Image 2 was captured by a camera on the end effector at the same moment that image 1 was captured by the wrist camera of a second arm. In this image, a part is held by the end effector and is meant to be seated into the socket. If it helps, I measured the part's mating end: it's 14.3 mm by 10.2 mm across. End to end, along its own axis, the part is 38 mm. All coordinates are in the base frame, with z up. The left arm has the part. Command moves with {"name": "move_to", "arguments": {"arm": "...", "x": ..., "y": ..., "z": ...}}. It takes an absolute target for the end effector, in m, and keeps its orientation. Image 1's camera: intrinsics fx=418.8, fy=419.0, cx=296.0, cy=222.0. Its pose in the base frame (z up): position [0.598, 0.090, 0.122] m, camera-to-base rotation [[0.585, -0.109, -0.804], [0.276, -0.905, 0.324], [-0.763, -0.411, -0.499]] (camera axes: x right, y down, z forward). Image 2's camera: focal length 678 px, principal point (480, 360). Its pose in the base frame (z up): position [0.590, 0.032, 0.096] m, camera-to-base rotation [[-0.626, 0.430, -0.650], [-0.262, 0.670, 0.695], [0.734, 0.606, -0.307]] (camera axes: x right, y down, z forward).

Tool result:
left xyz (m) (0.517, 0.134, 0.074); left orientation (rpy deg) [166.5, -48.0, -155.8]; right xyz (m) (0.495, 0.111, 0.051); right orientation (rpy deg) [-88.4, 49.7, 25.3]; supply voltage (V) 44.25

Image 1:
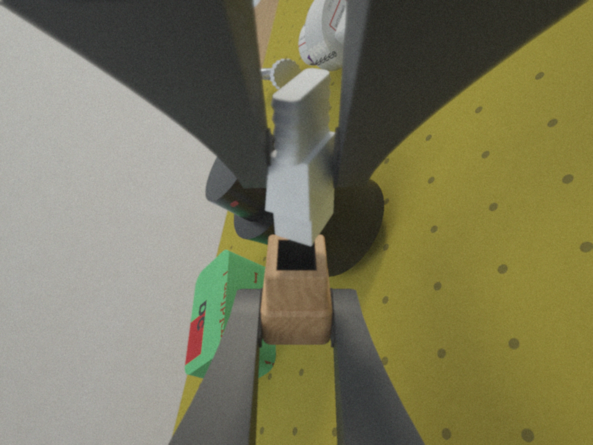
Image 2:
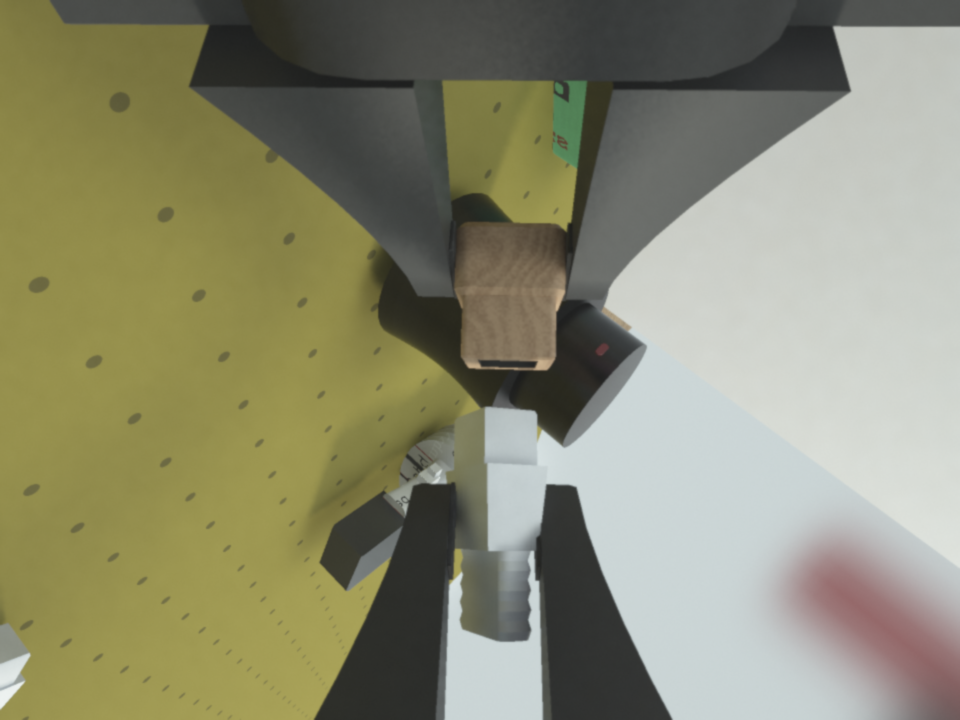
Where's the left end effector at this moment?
(0.517, 0.134, 0.074)
